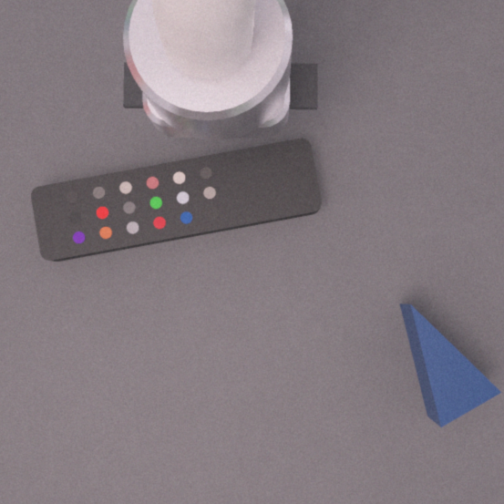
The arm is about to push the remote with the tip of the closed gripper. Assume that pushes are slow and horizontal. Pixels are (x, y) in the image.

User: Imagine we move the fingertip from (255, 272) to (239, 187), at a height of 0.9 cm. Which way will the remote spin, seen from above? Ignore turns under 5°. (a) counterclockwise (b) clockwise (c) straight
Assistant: a
